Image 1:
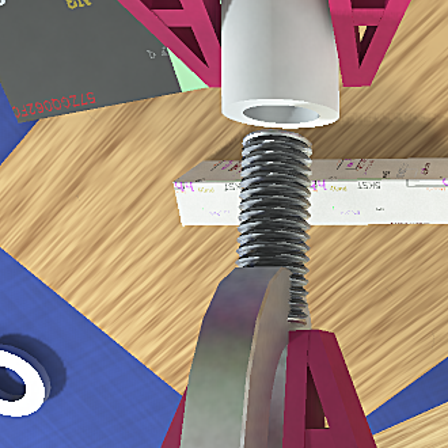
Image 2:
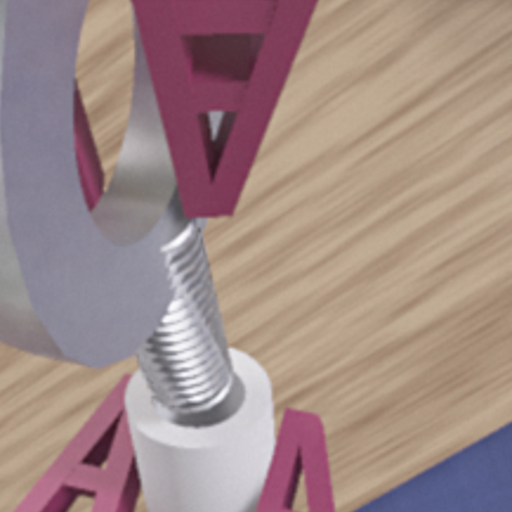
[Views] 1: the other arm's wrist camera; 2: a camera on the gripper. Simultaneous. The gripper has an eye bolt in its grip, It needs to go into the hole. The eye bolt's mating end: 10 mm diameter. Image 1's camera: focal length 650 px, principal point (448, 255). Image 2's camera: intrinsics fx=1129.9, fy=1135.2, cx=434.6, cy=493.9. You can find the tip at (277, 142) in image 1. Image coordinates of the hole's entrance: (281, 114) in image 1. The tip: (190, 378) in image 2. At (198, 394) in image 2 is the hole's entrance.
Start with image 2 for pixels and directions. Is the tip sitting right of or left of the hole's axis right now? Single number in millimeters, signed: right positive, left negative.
-0.7

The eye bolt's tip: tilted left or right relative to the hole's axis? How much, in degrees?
right, 4°

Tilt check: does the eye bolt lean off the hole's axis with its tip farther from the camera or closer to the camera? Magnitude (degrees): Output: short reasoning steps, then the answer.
Tip at (190, 378)
30 mm back along its center line: (135, 185)
If it were straight, that would be at (156, 145)
The difference has a component of 33.5 px closer to the camera
At about 6.52 px/mm, that's 33.5 / 6.52 = 5.1 mm
Its tail end leans asin(5.1 / 30) = 10° that way, so its tip points farther from the camera
Final answer: farther, 10°

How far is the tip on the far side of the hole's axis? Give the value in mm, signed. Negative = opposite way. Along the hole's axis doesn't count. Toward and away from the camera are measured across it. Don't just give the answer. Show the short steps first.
Image 2: tip at (190, 378), hole at (198, 394)
Image 1: tip at (277, 142), hole at (281, 114)
Let g be the gap along the axis, d the offset away from image 2's camera, and s the offset to the right in image 2
s ≈ -0.7 mm
In image 2 it looks 1.8 mm out along the axis: 0.7 g + 0.71 d = 1.8
In image 1 it looks 3.9 mm out along the axis: 0.97 g + 0.19 d + 0.15 s = 3.9
Solving: g = 4.5 mm, d = -1.9 mm
Final answer: -1.9
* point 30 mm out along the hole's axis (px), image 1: (283, 318)
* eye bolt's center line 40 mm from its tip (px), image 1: (266, 429)
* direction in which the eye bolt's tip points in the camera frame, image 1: [-0.02, -0.97, 0.22]
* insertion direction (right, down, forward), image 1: [-0.02, -1.00, 0.04]
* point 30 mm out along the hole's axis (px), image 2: (168, 173)
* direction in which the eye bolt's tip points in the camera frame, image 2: [-0.03, 0.48, 0.88]
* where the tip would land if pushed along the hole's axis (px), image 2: (194, 406)
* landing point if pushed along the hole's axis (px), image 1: (277, 111)

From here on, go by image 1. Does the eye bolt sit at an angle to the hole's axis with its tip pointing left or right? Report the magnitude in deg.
right, 3°

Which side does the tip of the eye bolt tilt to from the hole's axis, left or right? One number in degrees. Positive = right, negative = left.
3

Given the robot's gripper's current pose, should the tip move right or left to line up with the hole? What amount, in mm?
right, 0.6 mm

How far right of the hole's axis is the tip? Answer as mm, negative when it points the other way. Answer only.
-0.6
